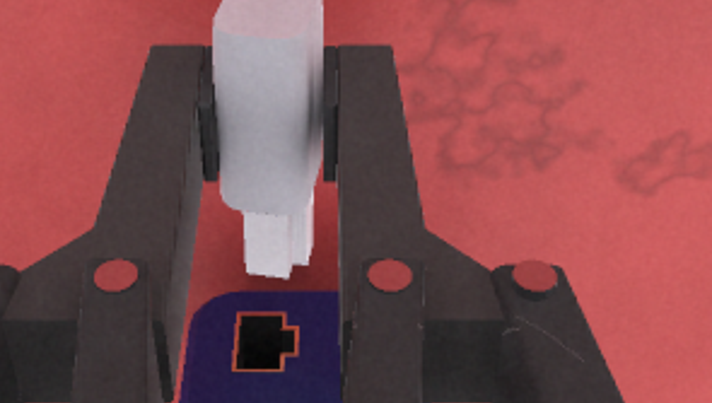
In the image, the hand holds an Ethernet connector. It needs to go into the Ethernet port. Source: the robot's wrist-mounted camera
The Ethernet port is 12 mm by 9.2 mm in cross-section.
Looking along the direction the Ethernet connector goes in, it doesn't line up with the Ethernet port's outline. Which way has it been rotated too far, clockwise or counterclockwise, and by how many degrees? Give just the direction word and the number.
clockwise 10
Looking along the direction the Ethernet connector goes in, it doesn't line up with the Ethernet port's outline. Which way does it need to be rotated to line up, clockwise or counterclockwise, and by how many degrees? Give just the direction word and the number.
counterclockwise 10
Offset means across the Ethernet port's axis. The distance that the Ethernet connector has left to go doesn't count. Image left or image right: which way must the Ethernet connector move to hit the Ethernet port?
Image left
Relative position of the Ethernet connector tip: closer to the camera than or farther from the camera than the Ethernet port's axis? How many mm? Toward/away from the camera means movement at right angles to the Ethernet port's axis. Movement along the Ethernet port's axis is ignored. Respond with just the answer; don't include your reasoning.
3 mm farther
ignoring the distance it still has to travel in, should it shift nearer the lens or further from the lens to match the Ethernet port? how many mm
nearer the lens, 3 mm
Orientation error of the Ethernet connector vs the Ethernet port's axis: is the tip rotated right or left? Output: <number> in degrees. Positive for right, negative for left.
0
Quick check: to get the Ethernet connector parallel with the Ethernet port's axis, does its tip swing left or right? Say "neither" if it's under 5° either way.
neither
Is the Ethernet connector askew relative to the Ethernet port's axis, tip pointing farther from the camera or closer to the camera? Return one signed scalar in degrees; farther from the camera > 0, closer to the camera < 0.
2
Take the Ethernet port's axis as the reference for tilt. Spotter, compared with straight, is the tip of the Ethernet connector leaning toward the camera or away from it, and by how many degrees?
Away from the camera, 2°
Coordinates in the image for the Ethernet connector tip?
(275, 250)
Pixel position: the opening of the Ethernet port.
(259, 341)
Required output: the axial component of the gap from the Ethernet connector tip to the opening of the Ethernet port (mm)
17
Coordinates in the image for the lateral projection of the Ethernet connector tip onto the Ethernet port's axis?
(256, 264)
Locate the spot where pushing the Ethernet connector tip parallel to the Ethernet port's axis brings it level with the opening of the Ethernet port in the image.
(278, 327)
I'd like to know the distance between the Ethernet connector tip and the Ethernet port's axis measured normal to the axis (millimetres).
4
